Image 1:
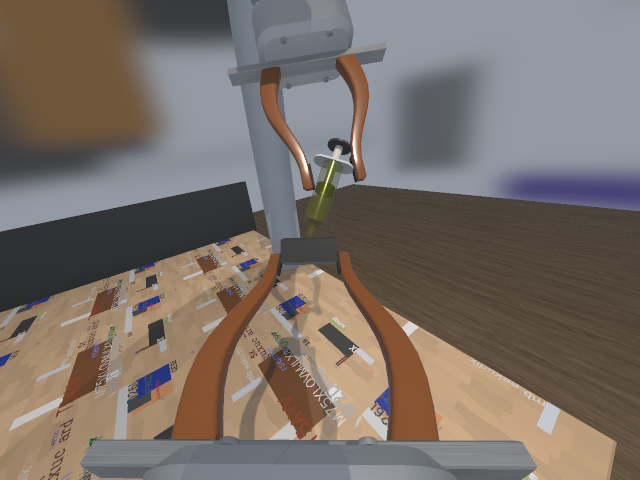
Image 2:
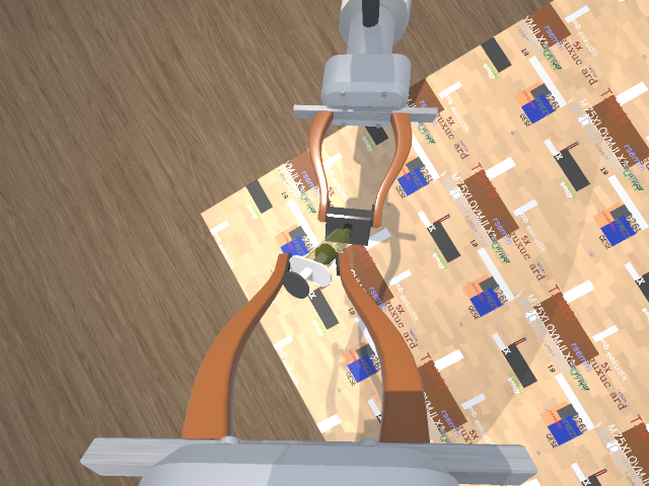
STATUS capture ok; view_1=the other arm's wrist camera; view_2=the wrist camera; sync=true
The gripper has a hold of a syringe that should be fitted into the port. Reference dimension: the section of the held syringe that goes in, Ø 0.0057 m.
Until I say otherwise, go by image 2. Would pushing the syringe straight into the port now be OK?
Not yet. Tilt the syringe's rear end 19° to the right, pivoting on its tip. Shift the syringe 1.5 mm toward the viewer. Then push it straight in.

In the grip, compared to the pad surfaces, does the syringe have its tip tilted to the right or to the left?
Right
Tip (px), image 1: (308, 238)
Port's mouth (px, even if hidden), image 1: (308, 239)
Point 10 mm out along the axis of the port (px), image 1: (308, 225)
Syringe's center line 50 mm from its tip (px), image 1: (330, 174)
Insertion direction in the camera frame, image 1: [0.02, 0.98, -0.18]
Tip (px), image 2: (347, 230)
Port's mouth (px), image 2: (347, 228)
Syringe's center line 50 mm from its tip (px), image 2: (316, 263)
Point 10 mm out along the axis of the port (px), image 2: (346, 234)
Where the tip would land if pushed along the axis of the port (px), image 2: (347, 229)
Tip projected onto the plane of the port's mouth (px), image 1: (308, 240)
